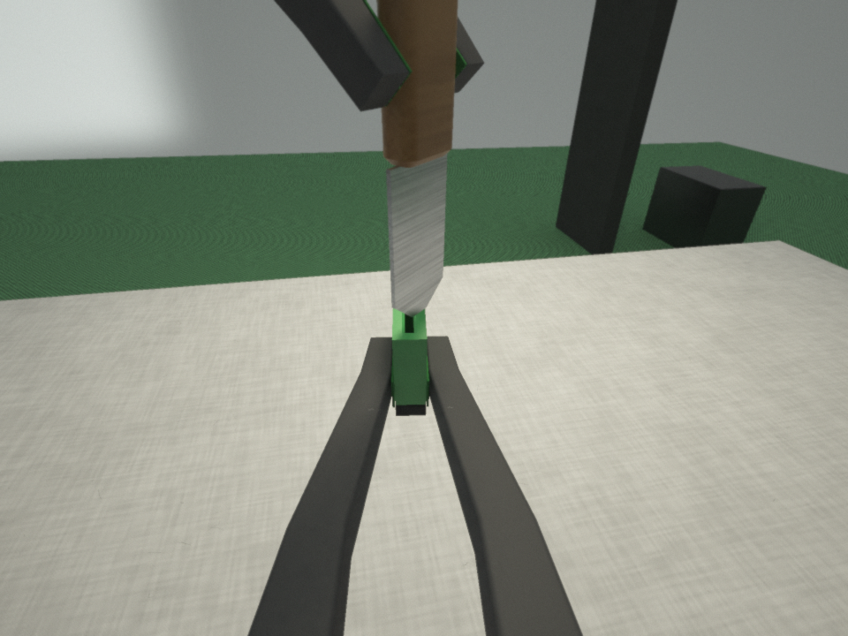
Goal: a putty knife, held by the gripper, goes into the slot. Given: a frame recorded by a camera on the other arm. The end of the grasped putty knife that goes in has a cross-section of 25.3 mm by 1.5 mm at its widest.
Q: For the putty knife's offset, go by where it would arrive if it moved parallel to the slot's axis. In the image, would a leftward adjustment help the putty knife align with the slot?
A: Yes
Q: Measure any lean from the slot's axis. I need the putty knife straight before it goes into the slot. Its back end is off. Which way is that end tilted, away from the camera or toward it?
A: Away from the camera.
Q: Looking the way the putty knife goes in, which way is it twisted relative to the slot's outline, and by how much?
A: Clockwise, 39°
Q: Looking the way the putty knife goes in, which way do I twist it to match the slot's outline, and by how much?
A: Counterclockwise, 39°
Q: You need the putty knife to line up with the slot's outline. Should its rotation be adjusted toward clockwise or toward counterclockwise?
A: It should be adjusted toward counterclockwise.
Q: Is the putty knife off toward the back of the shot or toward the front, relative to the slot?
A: Toward the front
